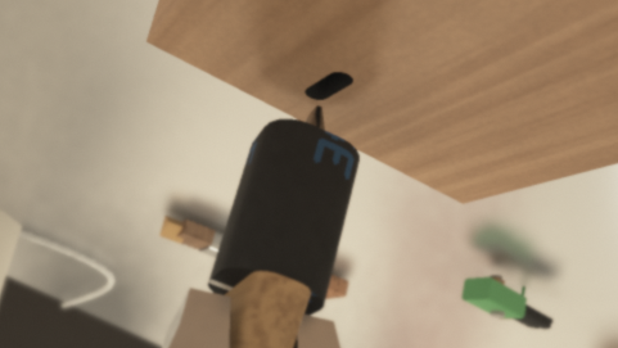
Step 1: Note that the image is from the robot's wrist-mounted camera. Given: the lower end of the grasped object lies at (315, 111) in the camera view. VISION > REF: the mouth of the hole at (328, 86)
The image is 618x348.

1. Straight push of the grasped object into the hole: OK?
Not yet. Swing the grasped object's back end 7 deg away from the camera, pivoting on its tip. Turn it 11 deg clockwise, as seen from its back end. Shift the grasped object 1.0 mm right and 5.5 mm towards the camera. Then slide it straight in.

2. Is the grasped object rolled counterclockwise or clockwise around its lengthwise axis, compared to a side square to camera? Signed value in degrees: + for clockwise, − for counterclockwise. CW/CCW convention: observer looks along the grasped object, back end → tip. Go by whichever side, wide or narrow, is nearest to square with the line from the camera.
16

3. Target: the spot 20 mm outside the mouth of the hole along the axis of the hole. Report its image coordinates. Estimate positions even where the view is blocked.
(299, 211)

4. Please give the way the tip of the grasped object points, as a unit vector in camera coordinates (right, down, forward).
[0.27, -0.90, 0.33]

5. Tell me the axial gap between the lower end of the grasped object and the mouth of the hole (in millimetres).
1.4

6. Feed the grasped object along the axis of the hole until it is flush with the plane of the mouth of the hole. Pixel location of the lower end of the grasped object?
(317, 103)
